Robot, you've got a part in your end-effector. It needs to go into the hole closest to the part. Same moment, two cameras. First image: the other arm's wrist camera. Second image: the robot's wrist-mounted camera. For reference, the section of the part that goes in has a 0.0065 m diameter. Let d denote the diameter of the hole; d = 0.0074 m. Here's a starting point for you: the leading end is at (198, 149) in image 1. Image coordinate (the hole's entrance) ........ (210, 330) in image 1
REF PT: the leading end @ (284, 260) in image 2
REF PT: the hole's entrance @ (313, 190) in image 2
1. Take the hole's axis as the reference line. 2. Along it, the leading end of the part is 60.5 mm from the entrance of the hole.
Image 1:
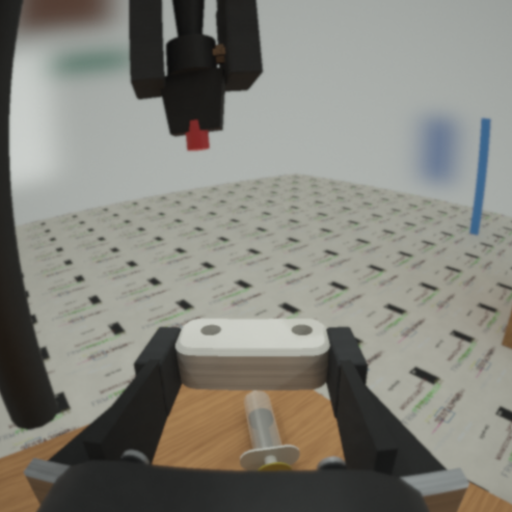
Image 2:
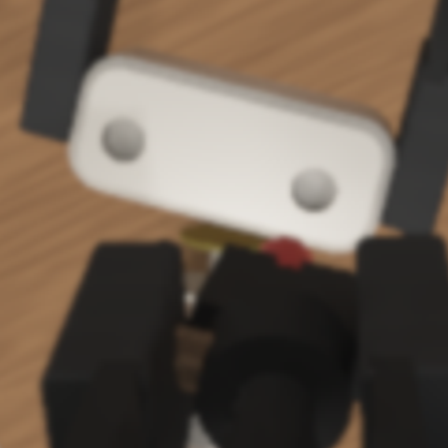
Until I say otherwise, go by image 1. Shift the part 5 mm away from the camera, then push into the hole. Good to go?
No. Tilt the part's rear end 3 degrees right and 9 degrees toward the camera, pivoting on its leading end. Then make that move, and slide it straight in.

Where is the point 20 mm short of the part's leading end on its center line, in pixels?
(193, 81)

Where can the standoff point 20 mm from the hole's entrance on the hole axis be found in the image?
(206, 276)

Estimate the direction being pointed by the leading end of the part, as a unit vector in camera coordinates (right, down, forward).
[0.09, 0.97, 0.22]

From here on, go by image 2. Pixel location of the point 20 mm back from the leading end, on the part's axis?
(278, 343)

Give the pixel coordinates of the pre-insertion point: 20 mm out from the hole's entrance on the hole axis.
(305, 220)

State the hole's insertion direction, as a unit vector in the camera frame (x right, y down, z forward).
[0.05, -0.05, 1.00]

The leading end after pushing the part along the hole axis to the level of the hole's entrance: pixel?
(314, 158)

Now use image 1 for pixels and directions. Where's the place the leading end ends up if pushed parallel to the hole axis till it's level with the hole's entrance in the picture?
(211, 337)

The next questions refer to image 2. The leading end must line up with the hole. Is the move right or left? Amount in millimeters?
0 mm

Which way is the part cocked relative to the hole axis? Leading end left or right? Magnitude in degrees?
3 degrees left

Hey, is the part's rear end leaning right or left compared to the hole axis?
right
